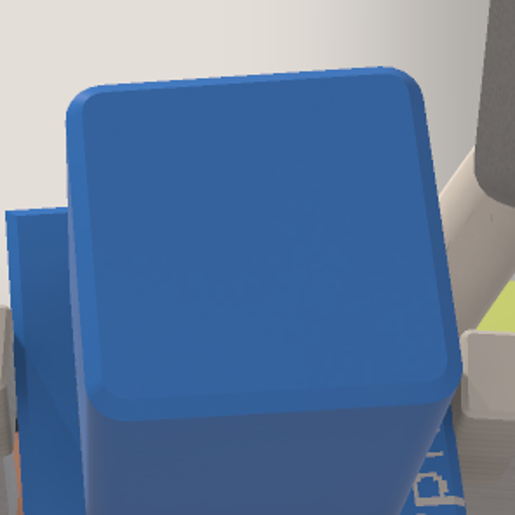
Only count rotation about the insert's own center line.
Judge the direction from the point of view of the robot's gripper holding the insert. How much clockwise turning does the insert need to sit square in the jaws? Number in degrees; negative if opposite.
-7
